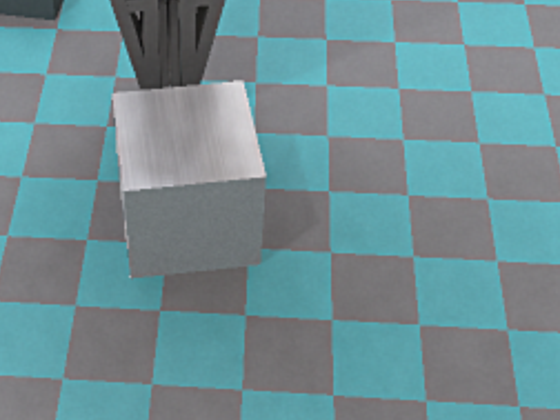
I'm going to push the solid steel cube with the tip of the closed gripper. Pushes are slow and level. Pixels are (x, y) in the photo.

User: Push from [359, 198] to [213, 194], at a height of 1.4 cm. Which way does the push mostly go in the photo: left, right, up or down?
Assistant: left

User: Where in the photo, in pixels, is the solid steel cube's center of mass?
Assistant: [186, 179]

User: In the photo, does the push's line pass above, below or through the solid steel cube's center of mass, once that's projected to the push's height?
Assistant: Below it

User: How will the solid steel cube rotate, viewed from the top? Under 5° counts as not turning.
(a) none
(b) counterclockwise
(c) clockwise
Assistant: c
